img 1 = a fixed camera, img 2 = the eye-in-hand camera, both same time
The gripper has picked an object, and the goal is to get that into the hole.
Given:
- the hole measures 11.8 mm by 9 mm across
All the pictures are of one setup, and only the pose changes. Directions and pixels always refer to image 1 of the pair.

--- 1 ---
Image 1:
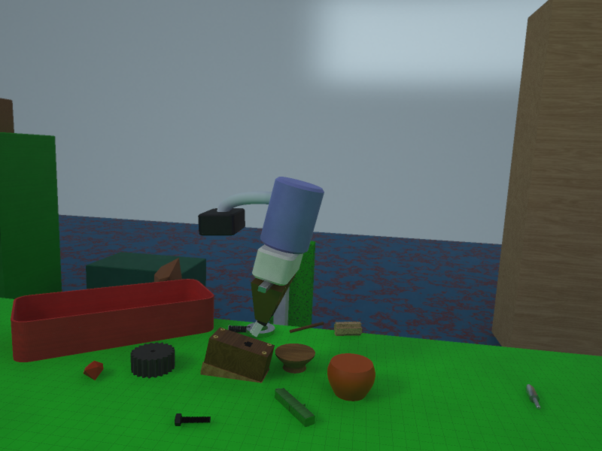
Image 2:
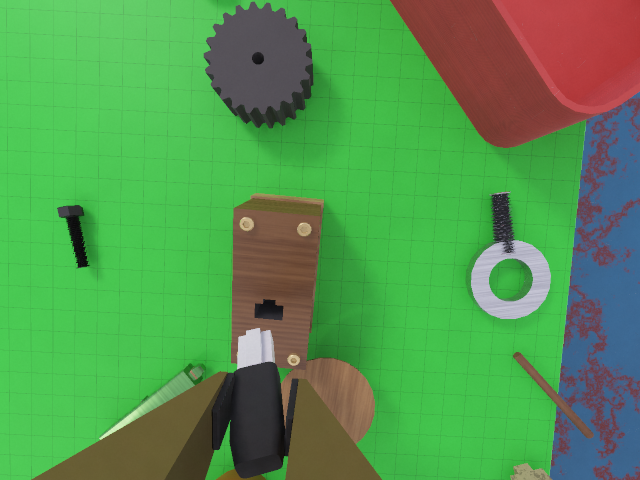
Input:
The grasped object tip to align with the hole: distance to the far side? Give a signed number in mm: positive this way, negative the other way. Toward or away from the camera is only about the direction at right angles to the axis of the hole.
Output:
2
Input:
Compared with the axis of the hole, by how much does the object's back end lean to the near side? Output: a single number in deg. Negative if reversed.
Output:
-11

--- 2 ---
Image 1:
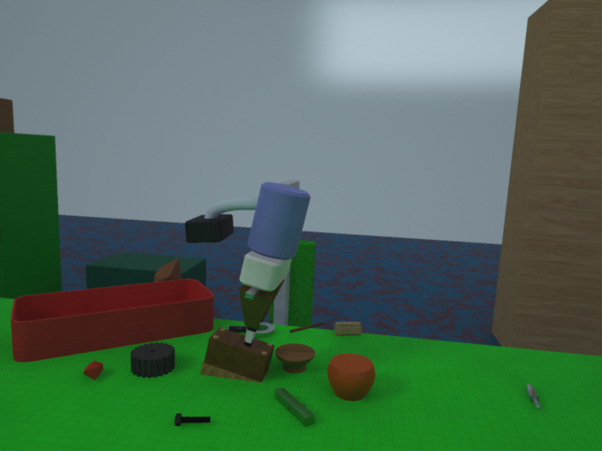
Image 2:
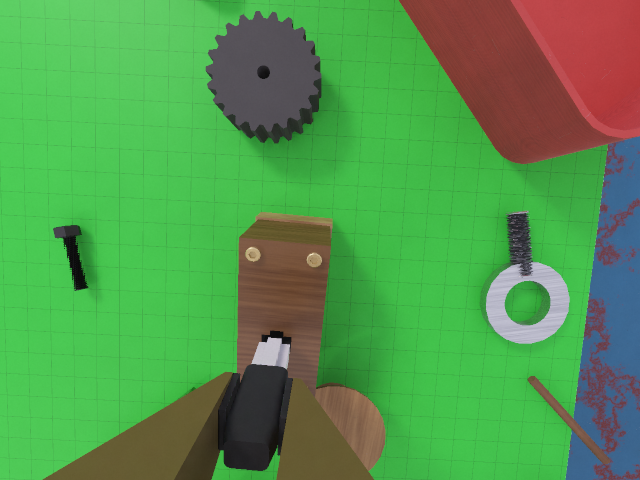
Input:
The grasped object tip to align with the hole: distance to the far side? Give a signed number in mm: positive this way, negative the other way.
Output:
0
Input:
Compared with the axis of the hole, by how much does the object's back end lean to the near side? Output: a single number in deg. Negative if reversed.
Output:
0

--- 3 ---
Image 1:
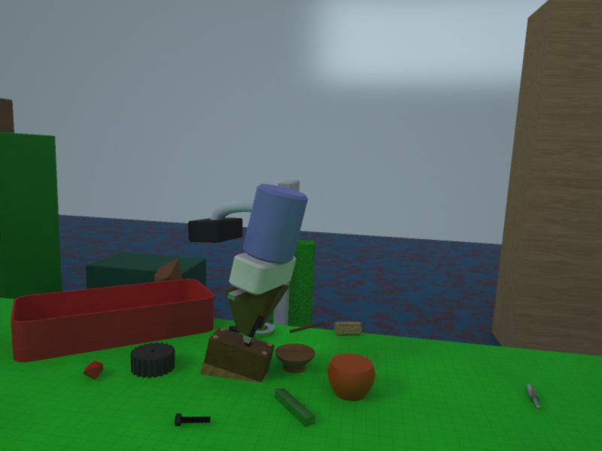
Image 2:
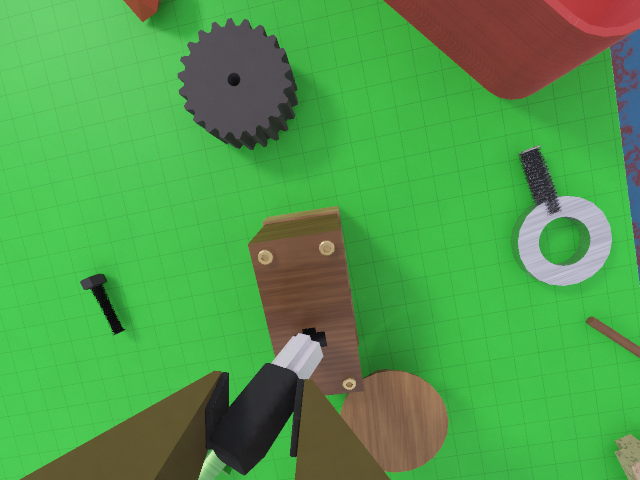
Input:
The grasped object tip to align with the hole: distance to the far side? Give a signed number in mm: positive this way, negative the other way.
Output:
0
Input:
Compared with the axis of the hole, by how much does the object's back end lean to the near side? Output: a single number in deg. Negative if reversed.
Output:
31

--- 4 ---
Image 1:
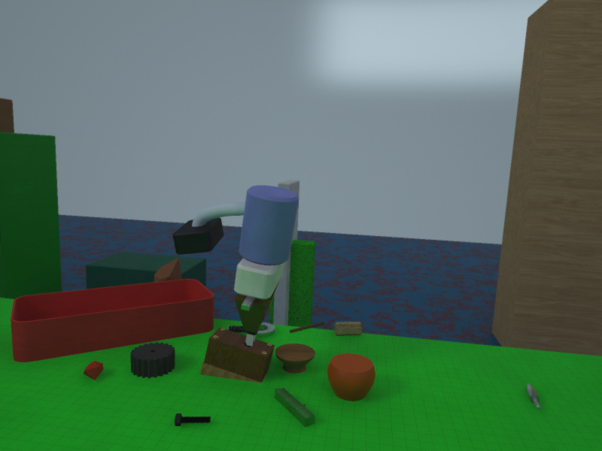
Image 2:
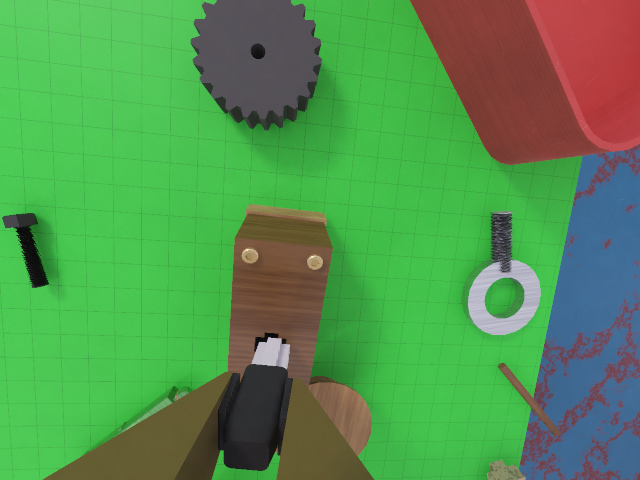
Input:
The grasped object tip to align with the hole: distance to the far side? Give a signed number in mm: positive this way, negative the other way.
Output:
-1
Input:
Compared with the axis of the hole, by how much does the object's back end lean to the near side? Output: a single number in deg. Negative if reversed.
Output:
6

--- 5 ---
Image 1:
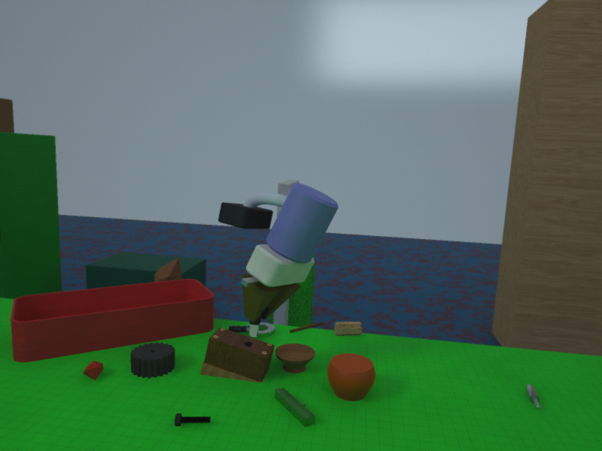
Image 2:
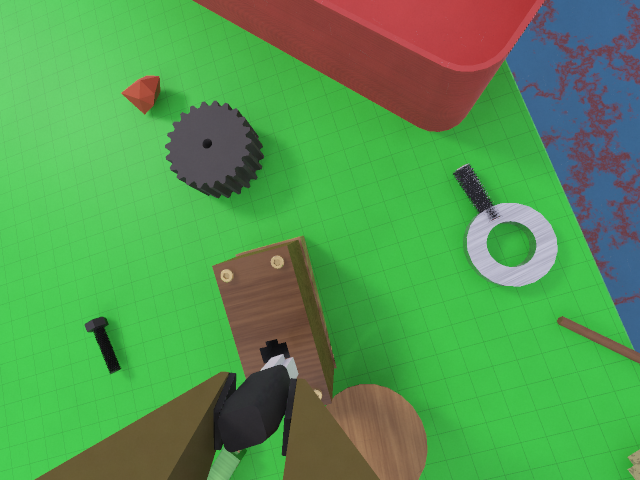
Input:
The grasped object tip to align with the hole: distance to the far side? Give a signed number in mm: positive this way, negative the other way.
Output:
-4
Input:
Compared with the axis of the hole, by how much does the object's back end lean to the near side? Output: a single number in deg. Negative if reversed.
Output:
-2

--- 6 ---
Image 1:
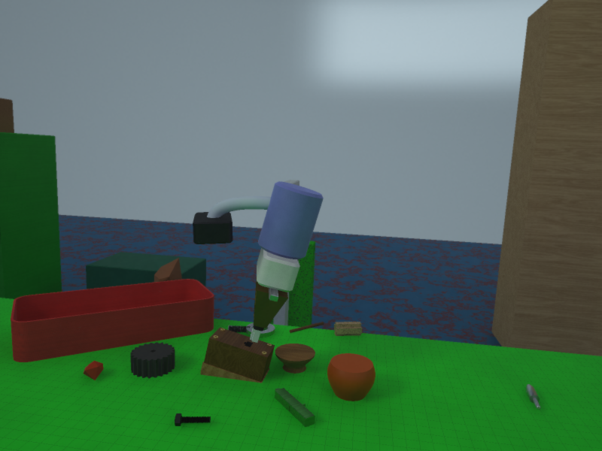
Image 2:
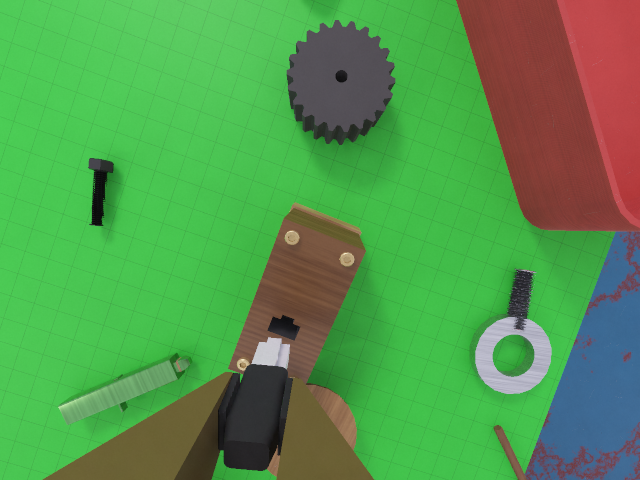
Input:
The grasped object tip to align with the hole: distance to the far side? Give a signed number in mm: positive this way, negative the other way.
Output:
2
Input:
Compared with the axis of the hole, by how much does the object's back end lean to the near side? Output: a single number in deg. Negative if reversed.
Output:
-1
